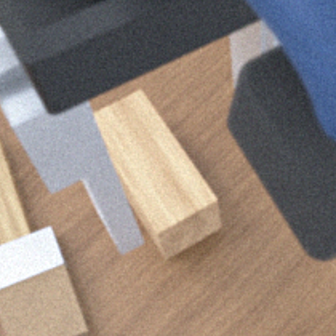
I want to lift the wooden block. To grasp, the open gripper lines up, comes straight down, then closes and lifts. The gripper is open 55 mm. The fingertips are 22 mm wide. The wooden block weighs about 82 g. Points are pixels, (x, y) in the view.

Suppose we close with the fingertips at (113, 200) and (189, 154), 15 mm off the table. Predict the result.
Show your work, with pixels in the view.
Way in: clear.
The fingers overlap it by 22 mm from their tips.
Width at the pads: 40 mm
Once gripped, the pads press on it head-on.
Weight: about 82 g
Center of mass: (153, 173), 1 mm horizontally from the middle of where it's gripped
The pads can hold that.
Answer: It's held firmly, and lifts cleanly.
